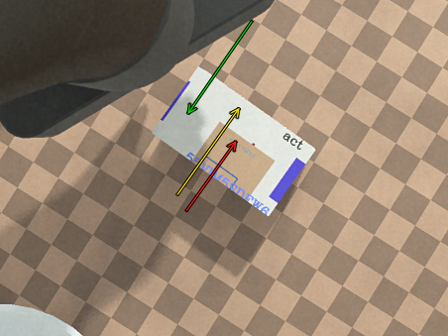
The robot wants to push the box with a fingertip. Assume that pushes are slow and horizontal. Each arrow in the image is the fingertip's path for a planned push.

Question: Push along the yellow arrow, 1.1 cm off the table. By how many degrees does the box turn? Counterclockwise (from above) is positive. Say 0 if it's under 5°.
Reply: -46

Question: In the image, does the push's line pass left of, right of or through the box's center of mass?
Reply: Left of it

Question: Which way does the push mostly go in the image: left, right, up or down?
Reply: up

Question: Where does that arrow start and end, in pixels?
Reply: From (177, 194) to (238, 108)
